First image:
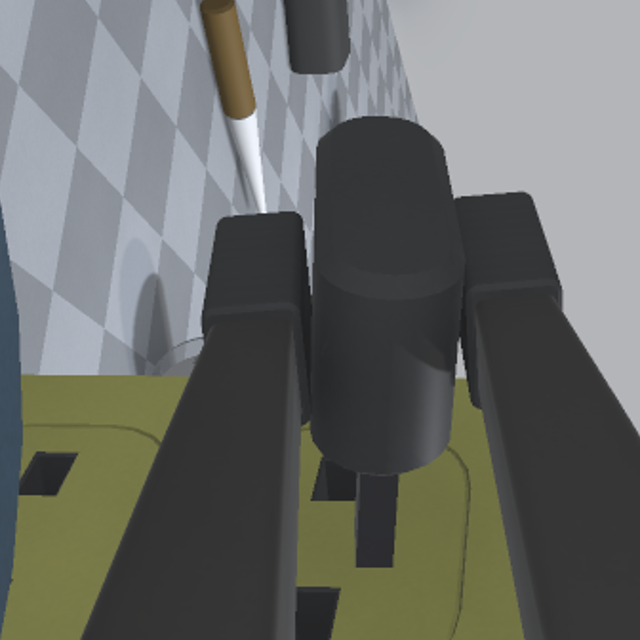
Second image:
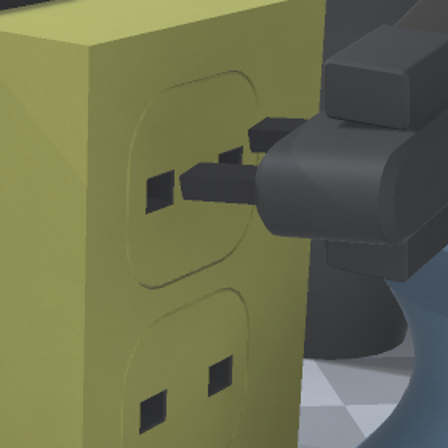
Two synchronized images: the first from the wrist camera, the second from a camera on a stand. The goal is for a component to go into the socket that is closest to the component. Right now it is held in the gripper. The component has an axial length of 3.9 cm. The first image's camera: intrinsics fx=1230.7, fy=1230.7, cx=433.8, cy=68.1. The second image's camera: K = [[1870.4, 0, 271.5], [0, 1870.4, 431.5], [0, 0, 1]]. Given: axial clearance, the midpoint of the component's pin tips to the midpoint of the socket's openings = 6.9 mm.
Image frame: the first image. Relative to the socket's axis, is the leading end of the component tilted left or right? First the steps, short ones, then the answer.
Leading end at [369, 478]
30 mm back along its center line: [381, 260]
If it were straight, that would be at [350, 258]
The difference has a component of 30.9 px right
At about 9.24 px/mm, that's 30.9 / 9.24 = 3.3 mm
Its tail end leans asin(3.3 / 30) = 6° that way, so its leading end points left
So: Left
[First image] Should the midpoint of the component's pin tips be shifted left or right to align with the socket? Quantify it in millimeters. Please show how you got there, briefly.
Leading end at [369, 478], socket at [325, 542]
Gap along the axis ≈ 6.9 mm
Pushed straight in, it lands at [373, 524]
Its miss has a component of 50.2 px right
Scale that way ≈ 8.46 px/mm
Offset = 50.2 / 8.46 = 5.9 mm
So: Left, 5.9 mm
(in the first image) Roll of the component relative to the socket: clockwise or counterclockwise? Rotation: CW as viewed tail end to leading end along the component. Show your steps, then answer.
Across its leading end, its midline runs from [352, 478] to [386, 478]
Matched to the socket, that would run from [352, 477] to [386, 480]
So it's rolled about 9° counterclockwise
So: Counterclockwise
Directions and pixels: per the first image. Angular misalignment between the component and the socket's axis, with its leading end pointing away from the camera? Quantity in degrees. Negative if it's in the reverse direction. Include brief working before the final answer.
If it were straight, the component would be seen about 50° from end-on
It's seen about 49° from end-on
Its tail end leans 50 - 49 = 1° toward the camera, so its leading end points away from the camera
So: 1
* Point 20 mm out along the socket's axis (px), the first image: [310, 402]
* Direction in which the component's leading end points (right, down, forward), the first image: [-0.06, 0.92, 0.39]
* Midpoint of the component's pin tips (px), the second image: [223, 156]
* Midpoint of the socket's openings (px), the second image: [196, 178]
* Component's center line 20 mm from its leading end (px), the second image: [332, 163]
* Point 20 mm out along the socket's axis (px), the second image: [300, 199]
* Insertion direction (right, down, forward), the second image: [-0.87, -0.23, 0.44]
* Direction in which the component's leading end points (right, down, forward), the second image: [-0.87, -0.12, 0.48]
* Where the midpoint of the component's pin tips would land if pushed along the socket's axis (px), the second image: [187, 150]
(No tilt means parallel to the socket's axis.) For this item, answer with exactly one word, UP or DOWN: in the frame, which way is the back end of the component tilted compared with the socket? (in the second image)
UP
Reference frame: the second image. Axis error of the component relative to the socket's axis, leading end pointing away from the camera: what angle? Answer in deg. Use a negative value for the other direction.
2
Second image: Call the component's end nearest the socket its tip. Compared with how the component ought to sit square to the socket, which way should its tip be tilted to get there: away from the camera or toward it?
Toward it
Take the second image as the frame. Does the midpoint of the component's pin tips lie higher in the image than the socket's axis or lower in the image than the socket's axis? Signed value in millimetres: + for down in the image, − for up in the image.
-4.4
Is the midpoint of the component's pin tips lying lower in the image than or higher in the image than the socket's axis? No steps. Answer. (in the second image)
Higher
